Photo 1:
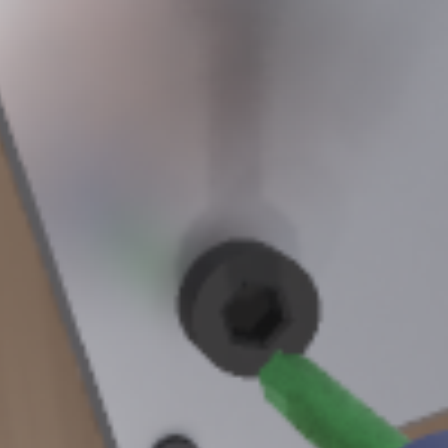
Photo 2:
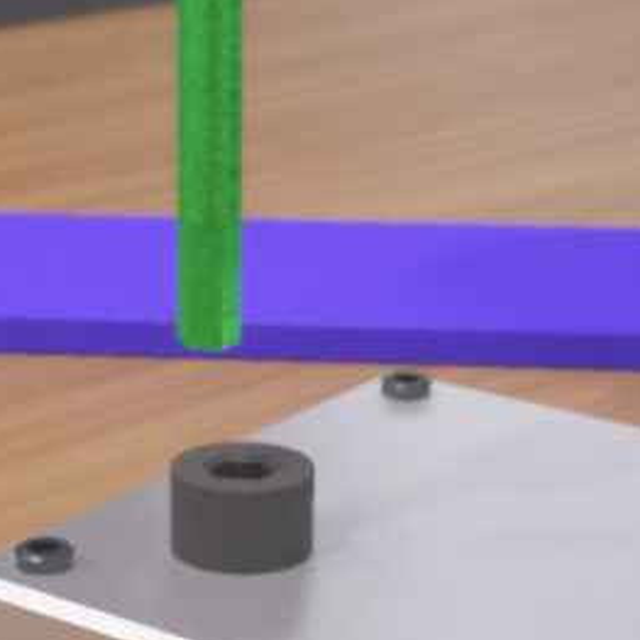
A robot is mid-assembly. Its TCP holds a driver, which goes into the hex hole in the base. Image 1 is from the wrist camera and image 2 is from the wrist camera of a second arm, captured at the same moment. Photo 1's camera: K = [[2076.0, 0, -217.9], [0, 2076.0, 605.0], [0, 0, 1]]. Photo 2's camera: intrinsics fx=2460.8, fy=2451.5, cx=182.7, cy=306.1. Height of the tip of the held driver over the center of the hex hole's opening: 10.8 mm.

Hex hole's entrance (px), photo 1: (256, 315)
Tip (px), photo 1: (284, 377)
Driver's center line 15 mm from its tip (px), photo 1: (332, 419)
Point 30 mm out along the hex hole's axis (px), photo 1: (350, 390)
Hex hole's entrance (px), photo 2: (242, 466)
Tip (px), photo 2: (208, 342)
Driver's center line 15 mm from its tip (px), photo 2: (209, 152)
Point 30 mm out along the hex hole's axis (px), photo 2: (246, 92)
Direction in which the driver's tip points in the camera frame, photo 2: [0.00, 0.96, 0.29]
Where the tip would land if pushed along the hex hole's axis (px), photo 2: (207, 474)
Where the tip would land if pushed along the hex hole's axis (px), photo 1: (254, 351)
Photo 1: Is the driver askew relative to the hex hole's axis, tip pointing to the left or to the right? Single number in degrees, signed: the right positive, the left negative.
0
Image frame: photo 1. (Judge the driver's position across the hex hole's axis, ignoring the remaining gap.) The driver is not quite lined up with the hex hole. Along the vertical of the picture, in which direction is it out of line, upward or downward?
Downward
